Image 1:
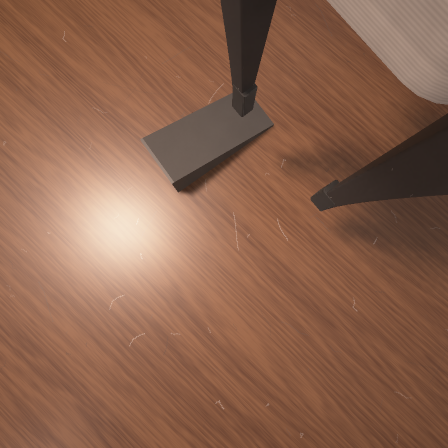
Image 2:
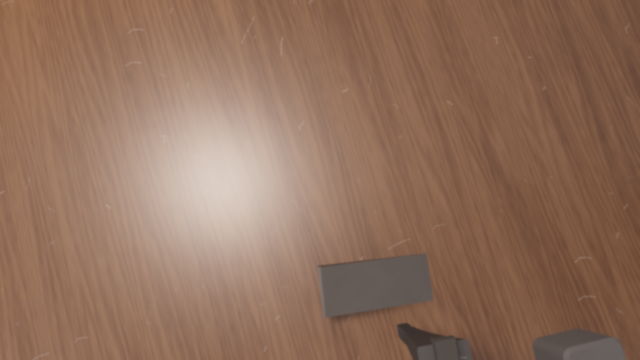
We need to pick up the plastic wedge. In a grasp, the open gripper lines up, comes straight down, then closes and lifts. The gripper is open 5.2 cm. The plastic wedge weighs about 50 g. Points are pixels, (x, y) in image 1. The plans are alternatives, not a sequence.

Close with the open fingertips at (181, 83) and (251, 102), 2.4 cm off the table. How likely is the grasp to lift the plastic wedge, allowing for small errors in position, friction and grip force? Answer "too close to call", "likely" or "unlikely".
unlikely

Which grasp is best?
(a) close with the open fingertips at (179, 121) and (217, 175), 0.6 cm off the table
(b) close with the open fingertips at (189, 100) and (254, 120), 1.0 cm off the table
(a)
